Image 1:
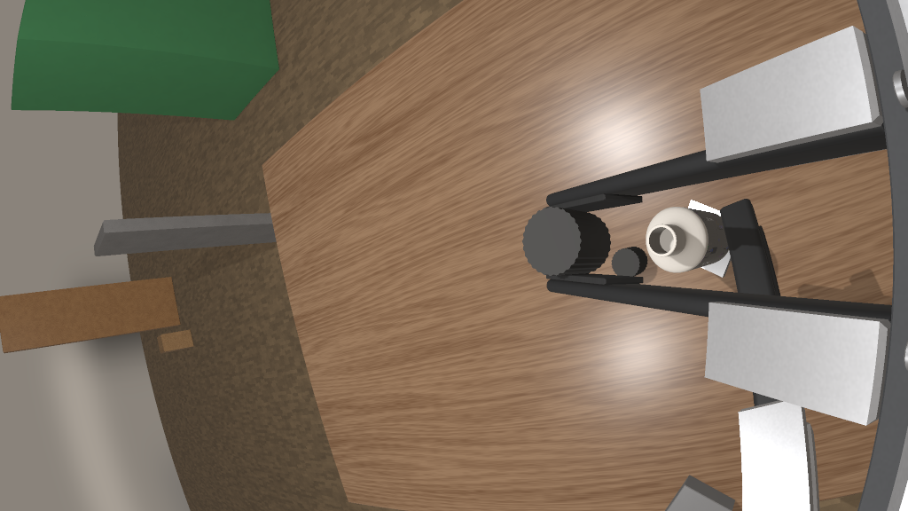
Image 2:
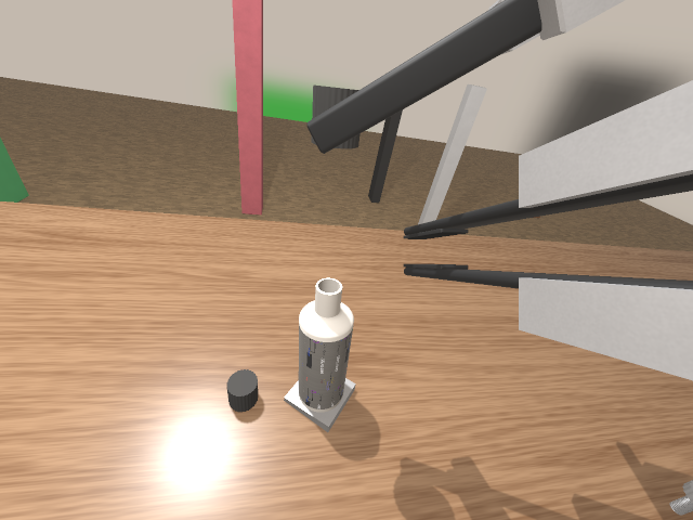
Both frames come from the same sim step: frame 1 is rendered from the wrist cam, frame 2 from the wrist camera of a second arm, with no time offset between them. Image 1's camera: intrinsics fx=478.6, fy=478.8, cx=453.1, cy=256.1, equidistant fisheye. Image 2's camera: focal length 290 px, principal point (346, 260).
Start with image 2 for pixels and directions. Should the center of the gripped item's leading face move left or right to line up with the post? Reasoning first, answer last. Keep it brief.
Leading end at (335, 144), post at (329, 285)
Gap along the axis ≈ 82.3 mm
Pushed straight on, it lands at (325, 284)
Its miss has a component of 3.7 px left
Scale that way ≈ 1.63 px/mm
Offset = 3.7 / 1.63 = 2.3 mm
Answer: Right

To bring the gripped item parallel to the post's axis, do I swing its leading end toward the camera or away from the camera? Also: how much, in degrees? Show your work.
If it were straight, the gripped item would be seen about 78° from end-on
It's seen about 81° from end-on
Its rear end leans 81 - 78 = 3° away from the camera, so its leading end points toward the camera
Answer: 3° away
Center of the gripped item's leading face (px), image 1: (583, 242)
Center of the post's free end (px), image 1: (661, 240)
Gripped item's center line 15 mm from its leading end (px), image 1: (562, 241)
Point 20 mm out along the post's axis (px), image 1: (648, 241)
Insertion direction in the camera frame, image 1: [0.68, -0.05, 0.73]
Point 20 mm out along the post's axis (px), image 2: (331, 258)
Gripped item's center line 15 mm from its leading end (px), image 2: (337, 107)
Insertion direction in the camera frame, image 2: [-0.09, 0.83, 0.55]
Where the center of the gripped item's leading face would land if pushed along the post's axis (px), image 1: (656, 239)
